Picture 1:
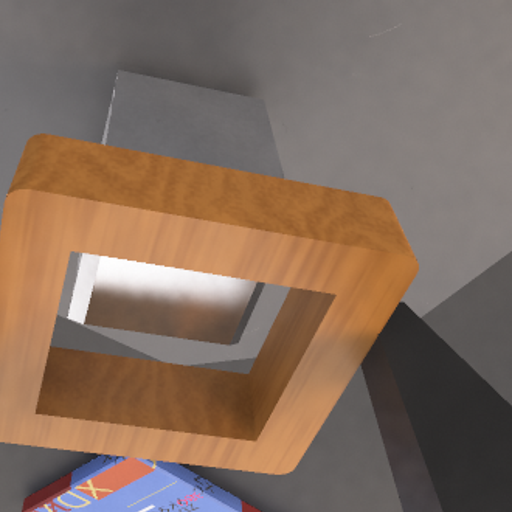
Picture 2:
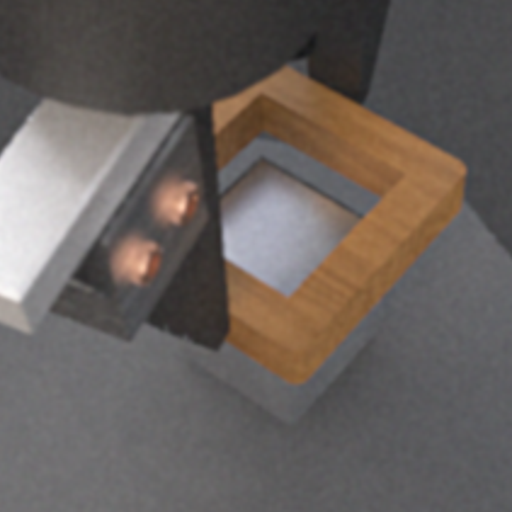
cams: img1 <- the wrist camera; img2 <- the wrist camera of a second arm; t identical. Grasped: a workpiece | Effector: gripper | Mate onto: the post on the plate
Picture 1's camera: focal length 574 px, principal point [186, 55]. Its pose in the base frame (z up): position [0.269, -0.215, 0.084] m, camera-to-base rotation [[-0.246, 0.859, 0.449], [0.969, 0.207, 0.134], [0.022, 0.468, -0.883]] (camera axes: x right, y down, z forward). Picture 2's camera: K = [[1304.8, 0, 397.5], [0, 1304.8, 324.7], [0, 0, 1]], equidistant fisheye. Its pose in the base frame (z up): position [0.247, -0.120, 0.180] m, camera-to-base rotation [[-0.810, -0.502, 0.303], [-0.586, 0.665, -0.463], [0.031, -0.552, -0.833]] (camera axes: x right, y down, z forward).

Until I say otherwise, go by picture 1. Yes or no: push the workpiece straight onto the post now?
Yes. It's lined up and straight, so slide it straight on.
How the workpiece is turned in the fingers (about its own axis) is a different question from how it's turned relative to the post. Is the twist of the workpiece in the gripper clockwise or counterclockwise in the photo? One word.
clockwise
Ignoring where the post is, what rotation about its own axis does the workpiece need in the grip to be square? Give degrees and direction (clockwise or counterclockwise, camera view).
13.7° counterclockwise
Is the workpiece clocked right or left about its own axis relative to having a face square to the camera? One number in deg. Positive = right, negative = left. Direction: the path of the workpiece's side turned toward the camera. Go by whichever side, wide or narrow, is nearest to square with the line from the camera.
13.7
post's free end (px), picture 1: [175, 284]
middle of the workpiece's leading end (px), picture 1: [175, 292]
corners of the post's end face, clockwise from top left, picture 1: [112, 212], [275, 240], [229, 345], [83, 324]
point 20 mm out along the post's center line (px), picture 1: [176, 474]
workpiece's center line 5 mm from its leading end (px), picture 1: [175, 331]
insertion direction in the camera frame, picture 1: [-0.02, -0.47, 0.88]
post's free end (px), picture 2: [271, 231]
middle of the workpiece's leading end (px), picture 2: [276, 225]
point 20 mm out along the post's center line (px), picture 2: [264, 135]
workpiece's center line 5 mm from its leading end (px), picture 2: [274, 202]
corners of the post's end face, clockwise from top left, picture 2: [177, 242], [262, 160], [365, 221], [281, 309]
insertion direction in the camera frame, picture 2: [-0.03, 0.55, 0.83]
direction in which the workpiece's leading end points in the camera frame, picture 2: [-0.03, 0.56, 0.83]
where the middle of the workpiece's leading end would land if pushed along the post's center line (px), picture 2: [276, 233]
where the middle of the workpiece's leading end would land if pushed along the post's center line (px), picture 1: [175, 279]
